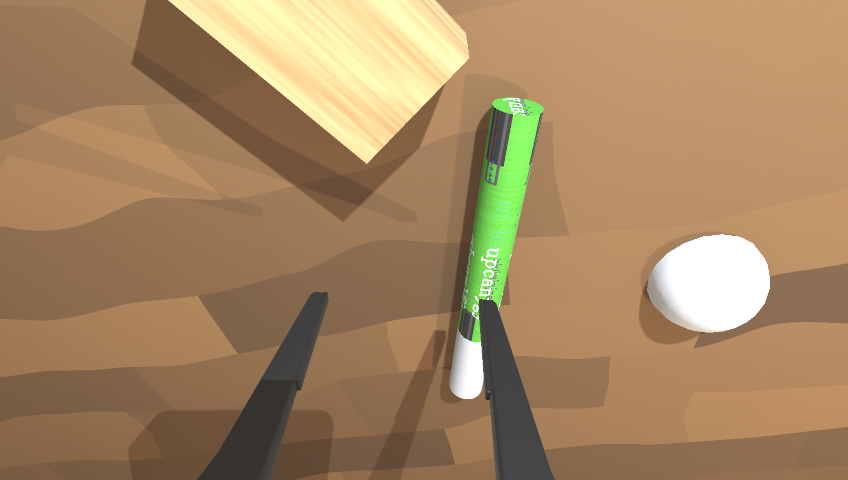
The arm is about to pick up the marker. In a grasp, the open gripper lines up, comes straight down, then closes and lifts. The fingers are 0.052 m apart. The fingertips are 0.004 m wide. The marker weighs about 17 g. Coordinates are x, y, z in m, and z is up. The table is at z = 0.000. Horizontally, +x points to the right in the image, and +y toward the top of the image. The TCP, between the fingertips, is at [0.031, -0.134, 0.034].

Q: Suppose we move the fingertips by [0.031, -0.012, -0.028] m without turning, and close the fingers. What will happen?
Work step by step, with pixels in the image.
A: Open fingertips: [420, 271] and [548, 277]
Their height above the table: 0.005 m
Way in: clear.
The fingers overlap it by 0.011 m from their tips.
Width at the pads: 0.015 m
Once gripped, the pads press on it head-on.
Weight: about 17 g
Center of mass: [485, 277], 0.001 m horizontally from the middle of where it's gripped
The pads can hold that.
Answer: It's held firmly, and lifts cleanly.
